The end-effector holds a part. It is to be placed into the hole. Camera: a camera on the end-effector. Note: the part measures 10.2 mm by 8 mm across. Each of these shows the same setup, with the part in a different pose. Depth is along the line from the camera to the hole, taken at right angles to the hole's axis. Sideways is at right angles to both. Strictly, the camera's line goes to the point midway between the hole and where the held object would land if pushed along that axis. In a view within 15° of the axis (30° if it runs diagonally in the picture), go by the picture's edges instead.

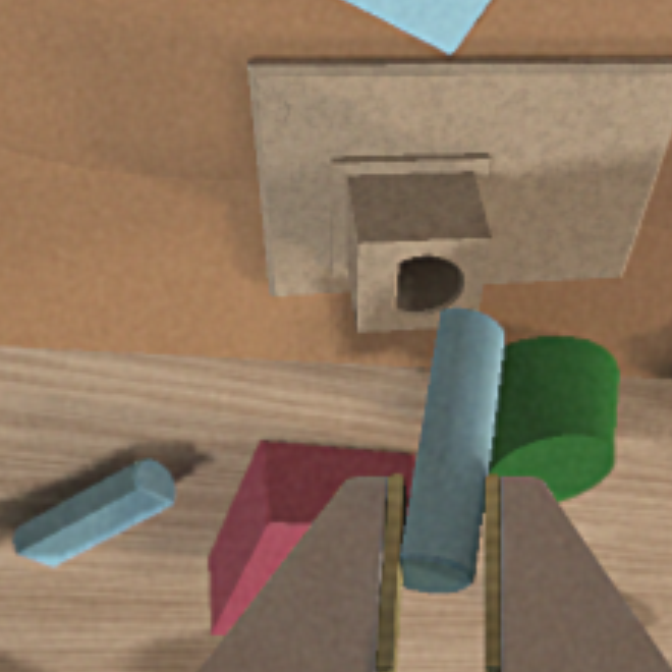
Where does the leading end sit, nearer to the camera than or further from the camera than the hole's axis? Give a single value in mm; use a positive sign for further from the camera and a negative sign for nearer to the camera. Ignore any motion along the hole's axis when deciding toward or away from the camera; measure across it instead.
-4.4
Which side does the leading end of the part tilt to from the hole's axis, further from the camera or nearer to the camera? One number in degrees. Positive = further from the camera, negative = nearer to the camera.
-0.9
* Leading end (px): (463, 330)
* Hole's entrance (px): (421, 287)

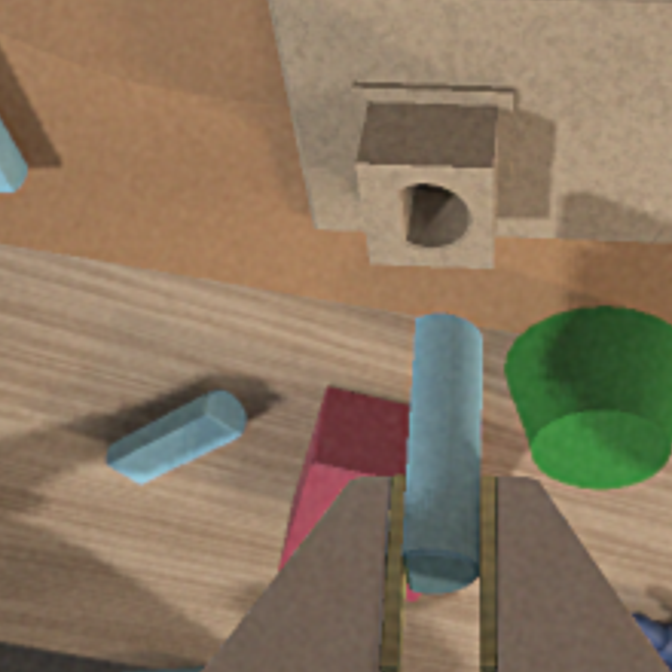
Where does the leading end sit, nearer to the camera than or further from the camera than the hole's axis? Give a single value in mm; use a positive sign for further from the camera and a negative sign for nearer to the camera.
3.7
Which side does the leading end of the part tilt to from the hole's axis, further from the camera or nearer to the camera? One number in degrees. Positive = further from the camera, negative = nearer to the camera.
-0.5
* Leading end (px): (441, 337)
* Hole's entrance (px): (427, 219)

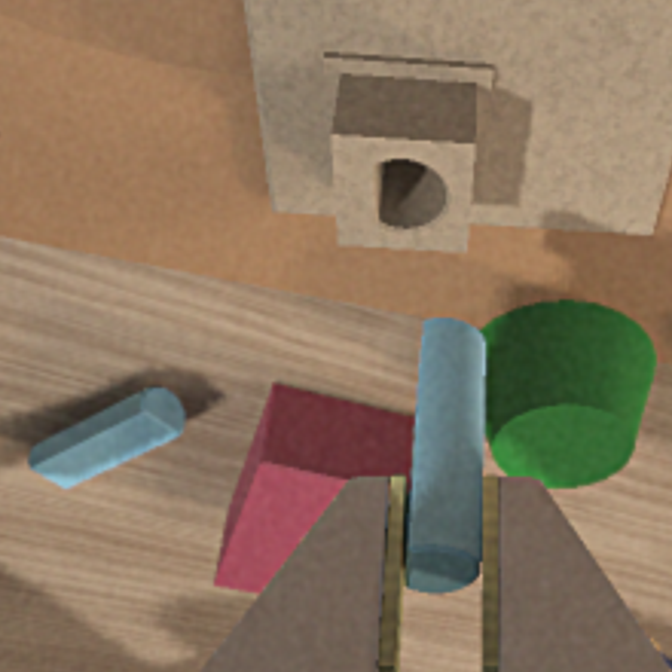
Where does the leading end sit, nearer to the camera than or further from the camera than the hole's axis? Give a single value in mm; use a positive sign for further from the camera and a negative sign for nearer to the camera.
10.1
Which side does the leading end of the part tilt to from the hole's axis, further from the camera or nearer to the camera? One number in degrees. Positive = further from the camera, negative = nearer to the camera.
0.0
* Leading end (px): (444, 342)
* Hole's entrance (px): (403, 197)

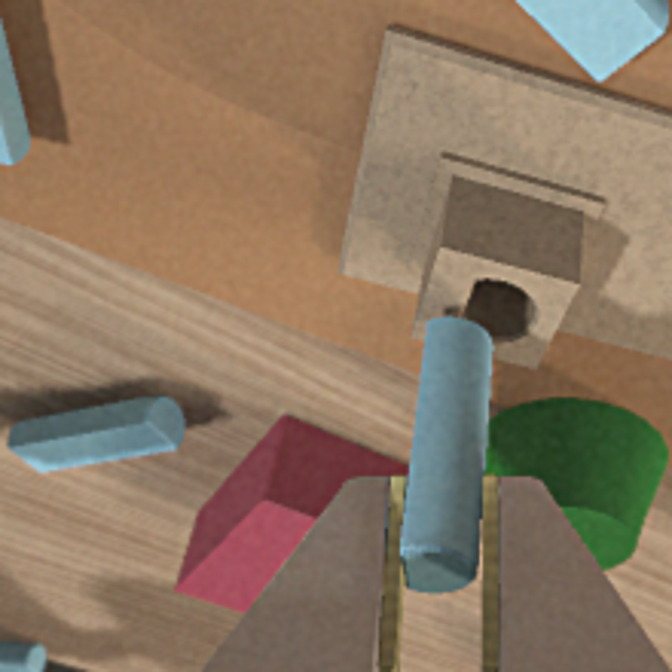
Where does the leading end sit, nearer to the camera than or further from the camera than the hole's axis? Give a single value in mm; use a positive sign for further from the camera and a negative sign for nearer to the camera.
3.4
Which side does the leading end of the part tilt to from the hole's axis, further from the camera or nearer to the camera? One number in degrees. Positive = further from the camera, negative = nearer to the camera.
2.1
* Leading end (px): (452, 342)
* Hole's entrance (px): (491, 312)

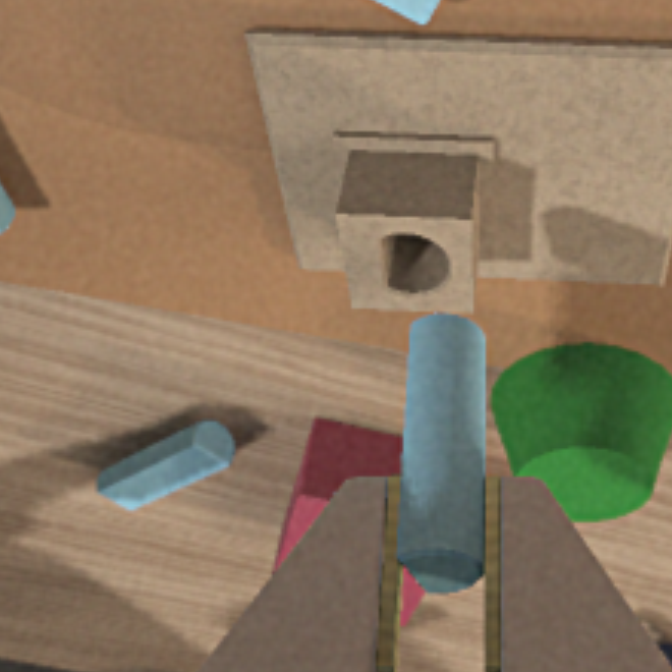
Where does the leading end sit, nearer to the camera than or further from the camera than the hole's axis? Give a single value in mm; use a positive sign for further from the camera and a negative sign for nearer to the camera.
-1.2
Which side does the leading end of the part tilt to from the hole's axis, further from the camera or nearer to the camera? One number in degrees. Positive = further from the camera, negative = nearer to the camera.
-0.4
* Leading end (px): (444, 337)
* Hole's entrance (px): (408, 266)

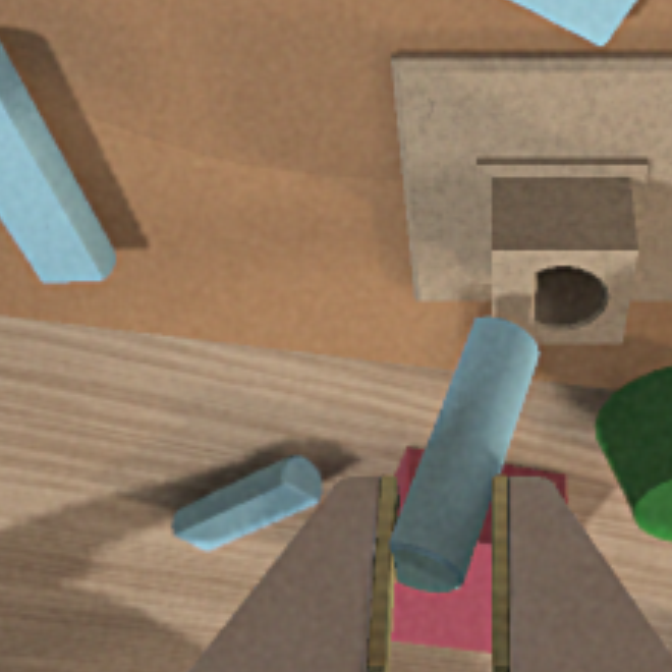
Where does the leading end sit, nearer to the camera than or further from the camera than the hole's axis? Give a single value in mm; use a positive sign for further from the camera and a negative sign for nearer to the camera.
2.4
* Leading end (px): (499, 342)
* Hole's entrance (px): (561, 299)

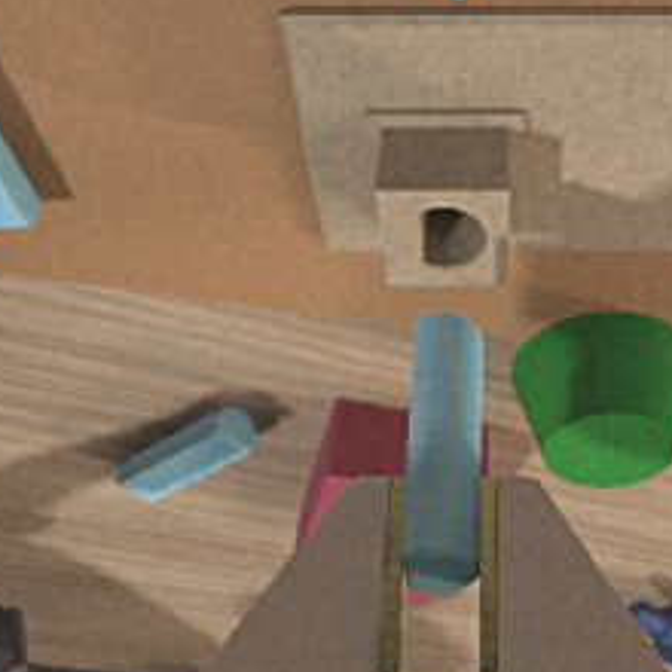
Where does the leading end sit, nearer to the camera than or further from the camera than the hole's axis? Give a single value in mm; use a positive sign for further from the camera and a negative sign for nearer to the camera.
0.0
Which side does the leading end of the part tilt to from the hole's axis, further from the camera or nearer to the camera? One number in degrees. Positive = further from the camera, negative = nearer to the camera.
0.0
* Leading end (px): (441, 337)
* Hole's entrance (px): (445, 240)

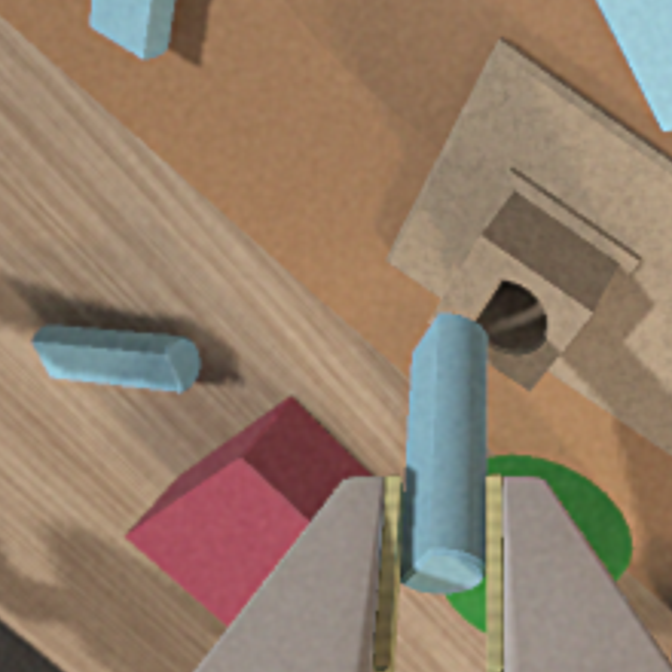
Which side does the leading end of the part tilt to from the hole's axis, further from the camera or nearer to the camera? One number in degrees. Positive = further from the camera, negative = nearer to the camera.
-3.2
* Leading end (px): (446, 337)
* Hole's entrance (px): (506, 318)
